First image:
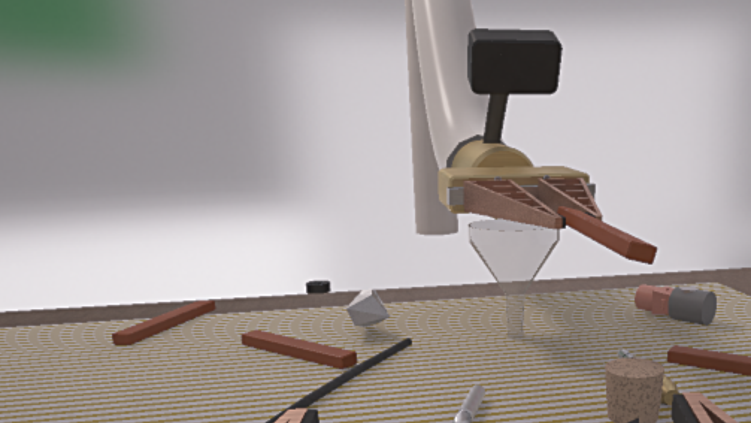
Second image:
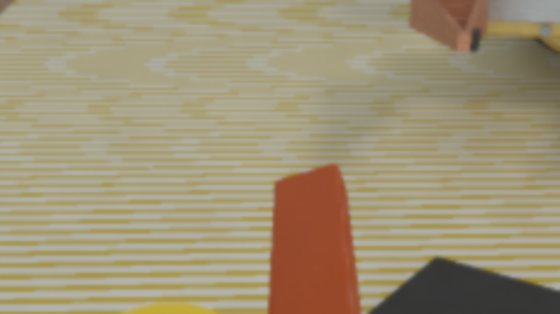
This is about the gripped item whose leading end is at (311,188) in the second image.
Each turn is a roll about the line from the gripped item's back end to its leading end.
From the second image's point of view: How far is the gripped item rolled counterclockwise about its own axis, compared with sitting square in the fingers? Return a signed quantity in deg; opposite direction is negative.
15

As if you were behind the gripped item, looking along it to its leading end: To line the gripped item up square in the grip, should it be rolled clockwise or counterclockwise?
clockwise

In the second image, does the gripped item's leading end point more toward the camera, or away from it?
away

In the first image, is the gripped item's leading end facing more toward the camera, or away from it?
toward
